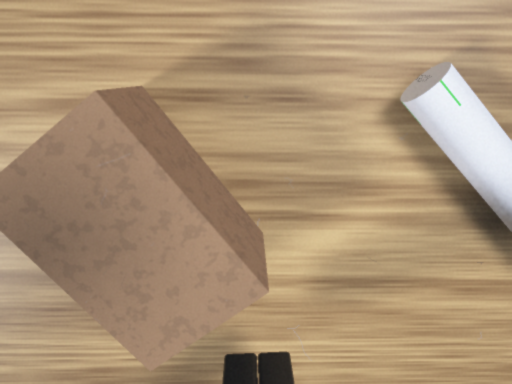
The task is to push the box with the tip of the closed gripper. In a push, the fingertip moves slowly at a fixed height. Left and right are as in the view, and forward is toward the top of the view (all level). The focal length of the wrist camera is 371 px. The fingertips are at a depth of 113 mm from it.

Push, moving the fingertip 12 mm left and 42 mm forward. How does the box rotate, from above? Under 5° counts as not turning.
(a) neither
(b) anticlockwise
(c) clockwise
b

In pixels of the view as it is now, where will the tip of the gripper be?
[213, 250]

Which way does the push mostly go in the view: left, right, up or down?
up

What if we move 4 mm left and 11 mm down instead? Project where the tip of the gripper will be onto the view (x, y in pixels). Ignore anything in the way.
[246, 349]

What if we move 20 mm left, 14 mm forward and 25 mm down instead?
[198, 291]
